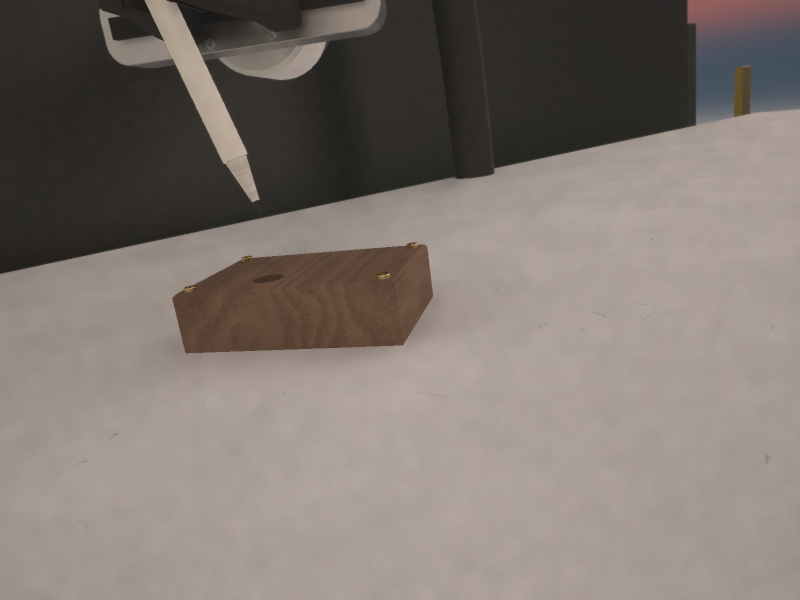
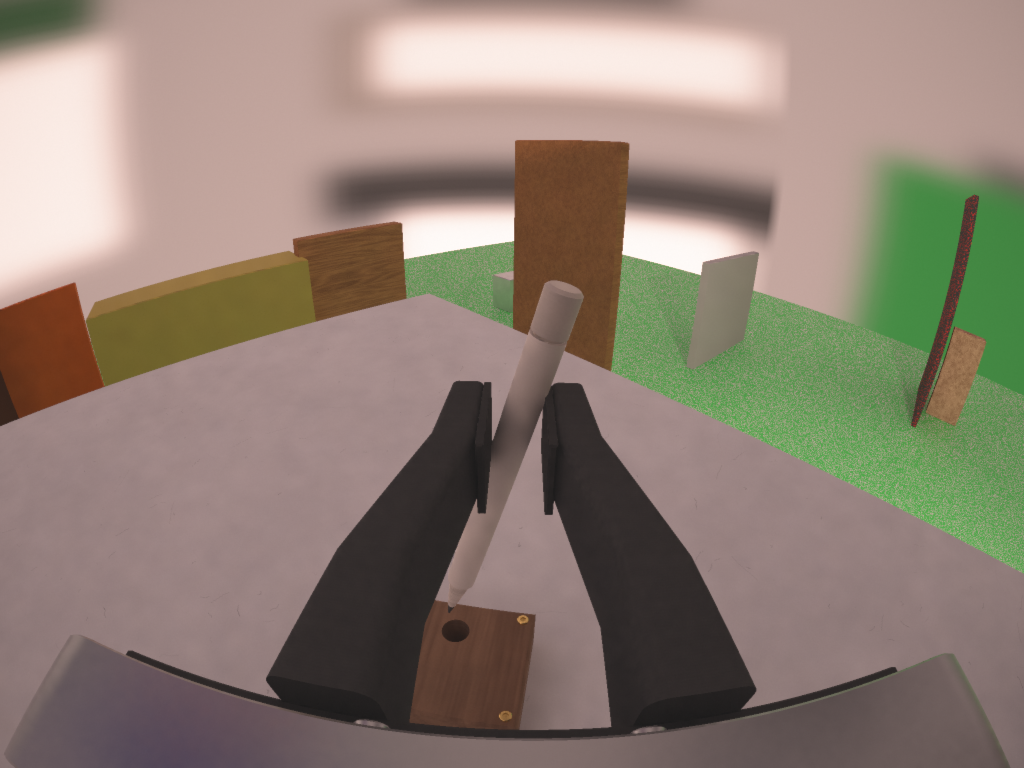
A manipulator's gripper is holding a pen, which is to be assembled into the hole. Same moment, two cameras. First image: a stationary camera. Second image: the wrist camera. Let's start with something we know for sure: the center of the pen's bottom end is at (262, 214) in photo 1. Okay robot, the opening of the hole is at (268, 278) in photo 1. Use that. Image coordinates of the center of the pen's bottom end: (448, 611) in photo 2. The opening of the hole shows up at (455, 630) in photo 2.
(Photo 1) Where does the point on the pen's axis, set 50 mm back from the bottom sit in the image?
(206, 96)

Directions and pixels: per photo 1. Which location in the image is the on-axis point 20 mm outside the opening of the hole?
(259, 230)

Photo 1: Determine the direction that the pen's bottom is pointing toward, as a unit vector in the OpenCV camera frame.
[0.39, 0.89, 0.23]

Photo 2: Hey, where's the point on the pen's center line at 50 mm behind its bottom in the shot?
(477, 535)

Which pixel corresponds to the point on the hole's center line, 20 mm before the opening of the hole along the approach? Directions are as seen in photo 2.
(452, 606)

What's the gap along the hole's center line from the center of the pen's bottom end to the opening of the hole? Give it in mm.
25.5 mm

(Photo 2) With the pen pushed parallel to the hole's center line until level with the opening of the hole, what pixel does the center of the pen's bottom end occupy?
(453, 642)

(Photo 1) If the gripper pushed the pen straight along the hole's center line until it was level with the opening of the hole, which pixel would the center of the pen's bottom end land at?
(273, 274)

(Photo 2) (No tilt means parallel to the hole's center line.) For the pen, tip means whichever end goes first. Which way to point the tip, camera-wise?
Toward the camera.

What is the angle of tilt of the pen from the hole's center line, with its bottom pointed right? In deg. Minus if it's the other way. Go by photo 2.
-15.2

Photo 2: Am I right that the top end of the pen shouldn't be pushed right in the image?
Yes

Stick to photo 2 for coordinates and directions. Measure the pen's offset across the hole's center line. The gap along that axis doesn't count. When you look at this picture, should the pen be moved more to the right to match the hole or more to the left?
right

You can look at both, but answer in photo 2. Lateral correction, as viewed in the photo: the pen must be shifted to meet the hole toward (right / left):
Right

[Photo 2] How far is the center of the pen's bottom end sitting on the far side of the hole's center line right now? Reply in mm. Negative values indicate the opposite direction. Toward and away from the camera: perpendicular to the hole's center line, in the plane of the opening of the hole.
-6.5

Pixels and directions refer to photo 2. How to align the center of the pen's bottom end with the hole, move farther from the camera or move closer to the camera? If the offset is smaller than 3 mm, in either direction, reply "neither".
Farther
